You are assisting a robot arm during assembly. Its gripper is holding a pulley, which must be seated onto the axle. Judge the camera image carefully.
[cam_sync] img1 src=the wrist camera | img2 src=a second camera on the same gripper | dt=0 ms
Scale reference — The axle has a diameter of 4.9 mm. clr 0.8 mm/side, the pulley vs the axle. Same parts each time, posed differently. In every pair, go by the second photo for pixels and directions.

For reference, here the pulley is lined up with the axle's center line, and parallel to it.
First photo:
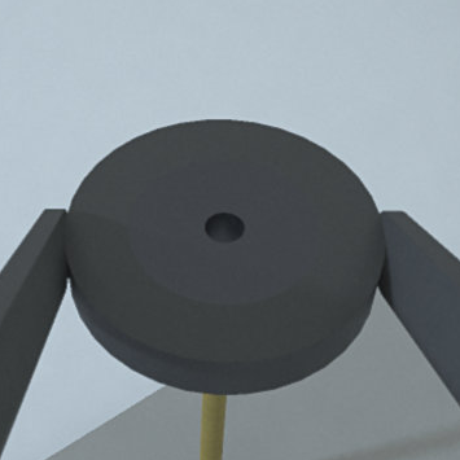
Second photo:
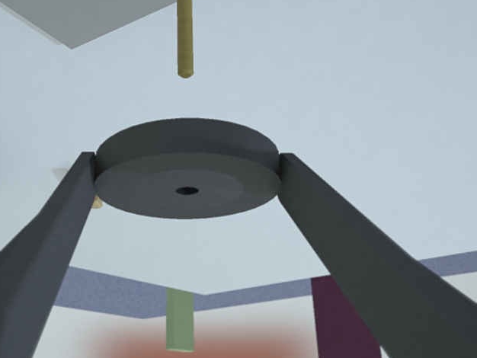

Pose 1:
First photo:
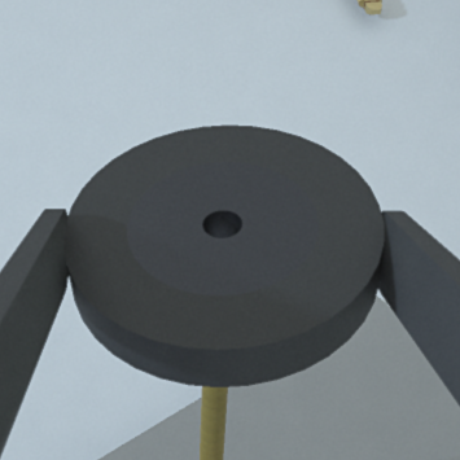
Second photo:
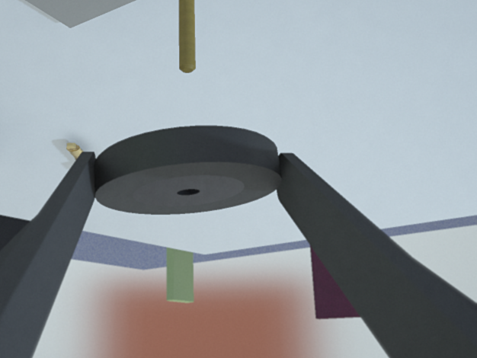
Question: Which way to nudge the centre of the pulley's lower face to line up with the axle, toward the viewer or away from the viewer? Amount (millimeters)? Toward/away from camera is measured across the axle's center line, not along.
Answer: Toward, 2 mm

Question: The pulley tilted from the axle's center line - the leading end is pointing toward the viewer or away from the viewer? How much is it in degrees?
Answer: Toward, 0.2 deg

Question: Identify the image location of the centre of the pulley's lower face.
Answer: (185, 159)

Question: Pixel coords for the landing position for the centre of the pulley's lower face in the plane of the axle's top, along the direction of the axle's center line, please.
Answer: (184, 73)
